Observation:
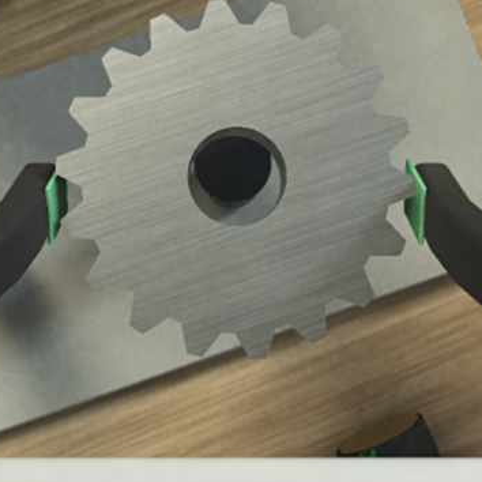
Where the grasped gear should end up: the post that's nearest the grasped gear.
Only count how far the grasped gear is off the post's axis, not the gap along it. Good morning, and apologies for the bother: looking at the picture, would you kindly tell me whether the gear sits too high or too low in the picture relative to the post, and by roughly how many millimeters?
Too low, by 4 mm

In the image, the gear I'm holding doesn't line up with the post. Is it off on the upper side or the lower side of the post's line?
lower
